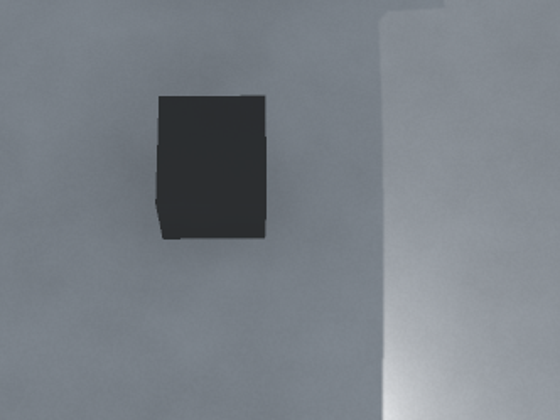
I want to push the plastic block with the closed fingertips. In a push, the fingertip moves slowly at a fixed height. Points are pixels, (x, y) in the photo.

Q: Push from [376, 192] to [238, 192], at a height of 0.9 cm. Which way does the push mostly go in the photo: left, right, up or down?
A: left

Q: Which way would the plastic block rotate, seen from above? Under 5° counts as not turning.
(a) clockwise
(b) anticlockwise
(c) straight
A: a
